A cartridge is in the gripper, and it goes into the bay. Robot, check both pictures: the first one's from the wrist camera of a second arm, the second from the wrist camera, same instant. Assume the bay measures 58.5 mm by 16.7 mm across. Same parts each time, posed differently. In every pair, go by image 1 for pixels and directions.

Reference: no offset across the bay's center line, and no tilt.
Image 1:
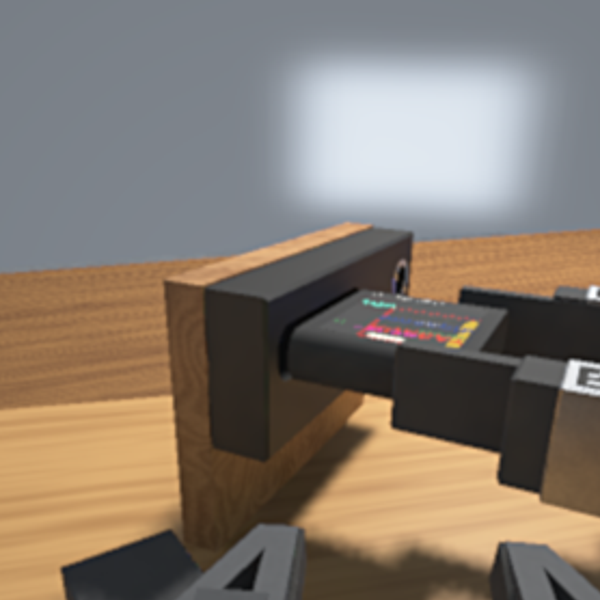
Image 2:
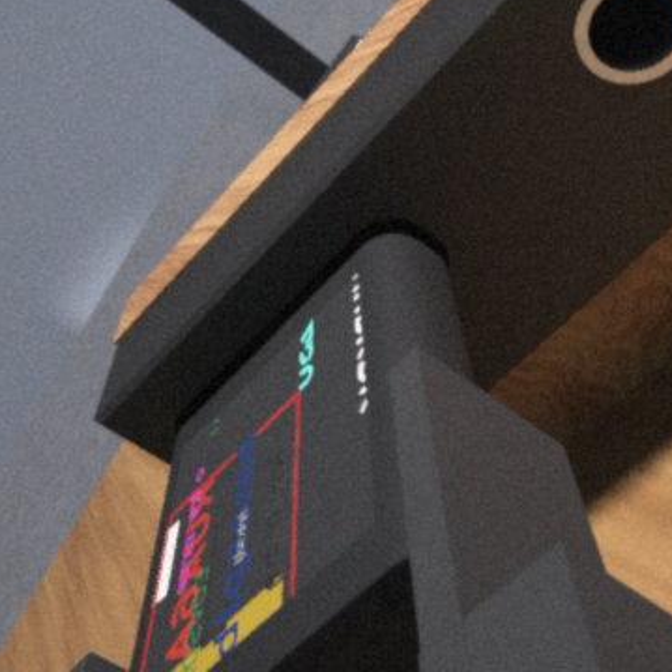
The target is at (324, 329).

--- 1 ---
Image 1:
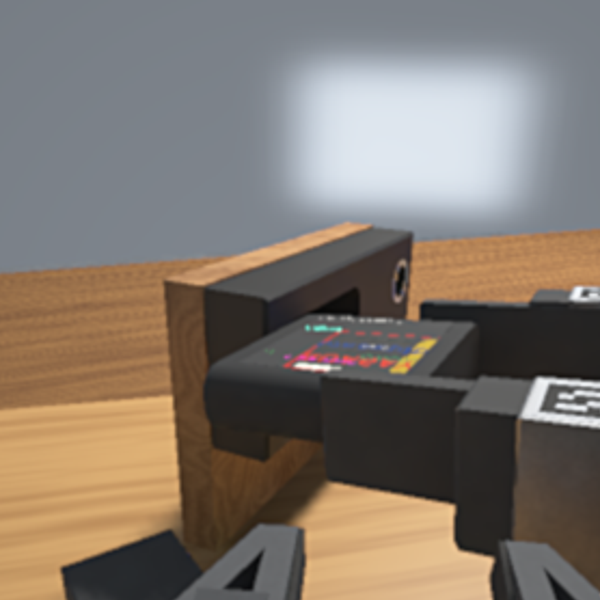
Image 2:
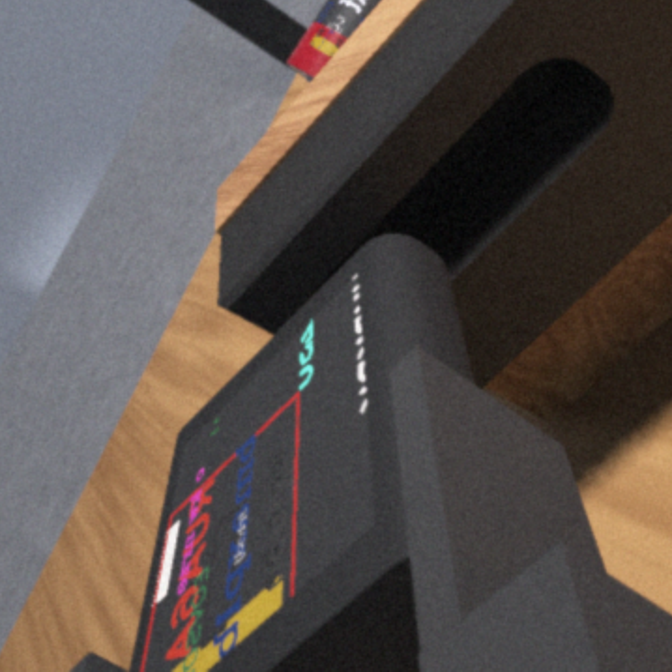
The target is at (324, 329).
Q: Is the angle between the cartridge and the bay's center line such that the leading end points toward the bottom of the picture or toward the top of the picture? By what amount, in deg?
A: down, 5°
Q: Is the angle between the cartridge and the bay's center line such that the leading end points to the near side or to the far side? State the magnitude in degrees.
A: far side, 2°
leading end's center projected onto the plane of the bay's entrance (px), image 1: (266, 363)
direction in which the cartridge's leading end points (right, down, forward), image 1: [-0.90, -0.09, 0.42]
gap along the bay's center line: 1 mm

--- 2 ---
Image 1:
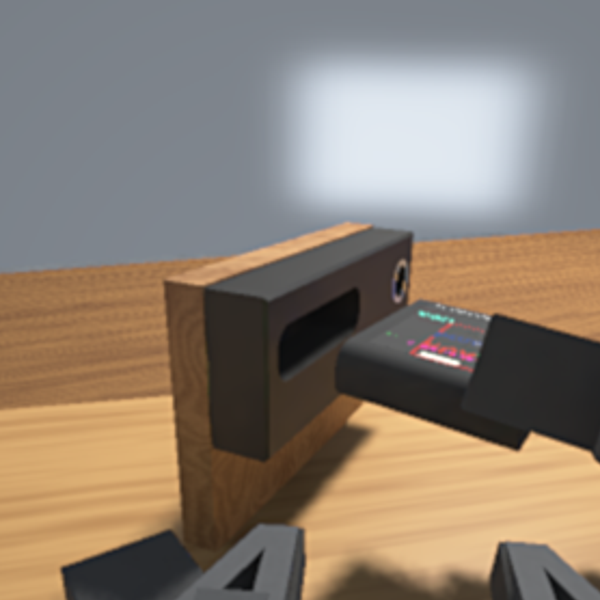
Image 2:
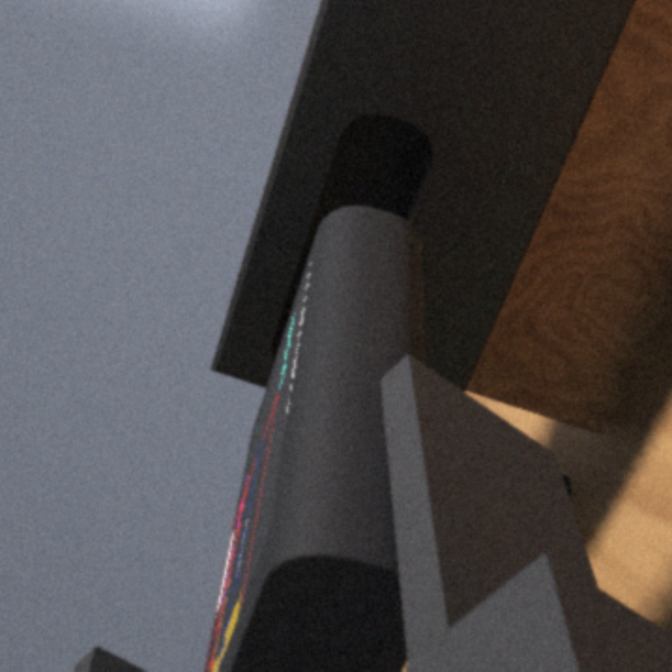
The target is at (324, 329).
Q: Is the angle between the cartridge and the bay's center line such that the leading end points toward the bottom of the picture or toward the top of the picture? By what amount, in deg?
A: up, 5°
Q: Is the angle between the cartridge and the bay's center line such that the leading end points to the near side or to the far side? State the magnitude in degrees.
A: far side, 5°
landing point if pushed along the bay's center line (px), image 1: (320, 330)
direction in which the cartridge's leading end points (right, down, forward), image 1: [-0.85, -0.27, 0.45]
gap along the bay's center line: 20 mm

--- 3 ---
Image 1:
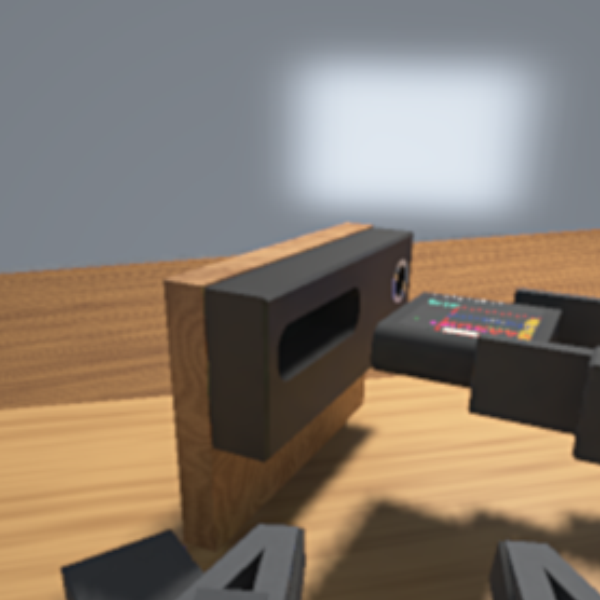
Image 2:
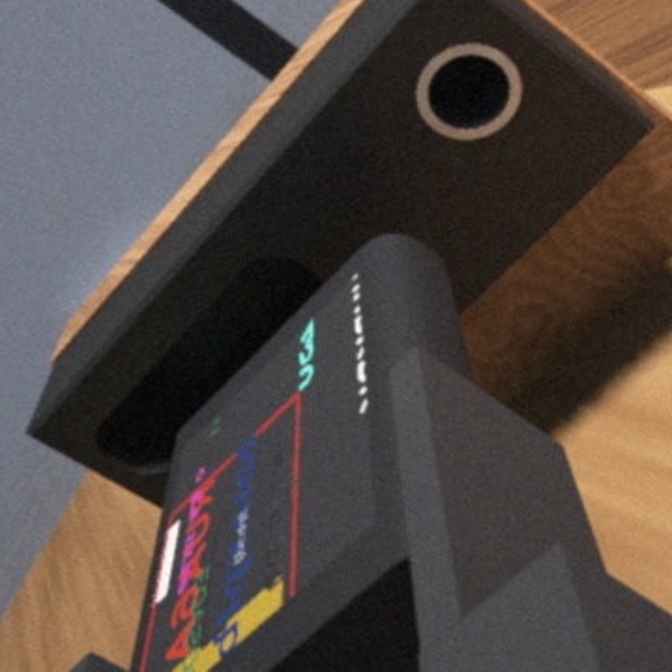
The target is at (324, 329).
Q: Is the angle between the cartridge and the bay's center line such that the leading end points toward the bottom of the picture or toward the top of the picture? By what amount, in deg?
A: 0°
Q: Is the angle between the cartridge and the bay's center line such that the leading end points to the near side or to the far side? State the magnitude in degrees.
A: 0°
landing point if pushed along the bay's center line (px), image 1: (355, 320)
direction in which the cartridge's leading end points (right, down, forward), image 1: [-0.90, -0.19, 0.38]
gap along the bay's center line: 17 mm

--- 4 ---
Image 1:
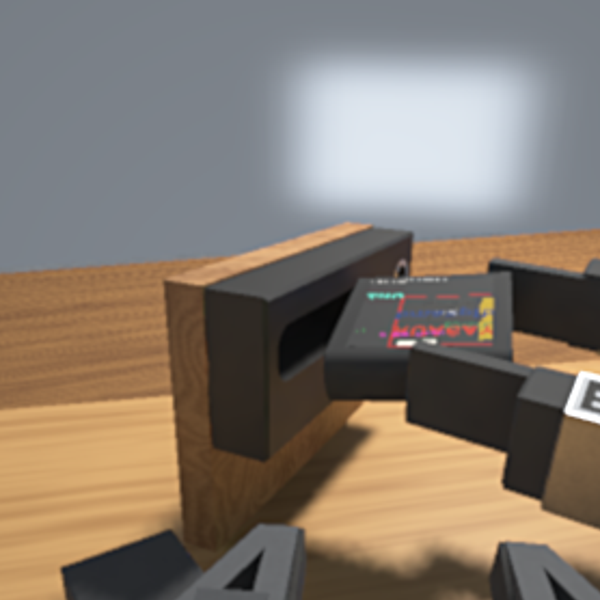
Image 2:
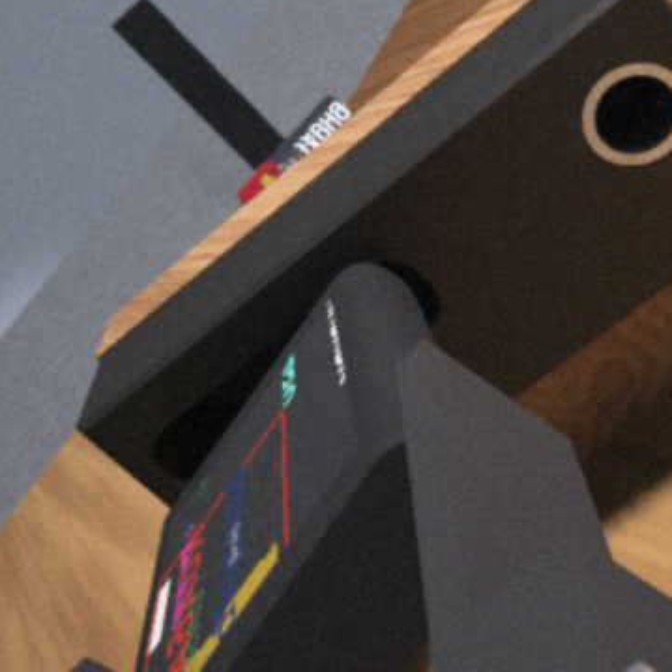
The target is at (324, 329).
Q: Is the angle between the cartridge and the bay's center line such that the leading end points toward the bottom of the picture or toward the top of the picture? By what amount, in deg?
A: down, 10°
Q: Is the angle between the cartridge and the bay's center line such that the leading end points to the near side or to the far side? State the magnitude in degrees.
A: near side, 7°
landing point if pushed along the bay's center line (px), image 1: (323, 330)
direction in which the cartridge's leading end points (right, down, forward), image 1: [-0.96, 0.00, 0.28]
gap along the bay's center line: 8 mm
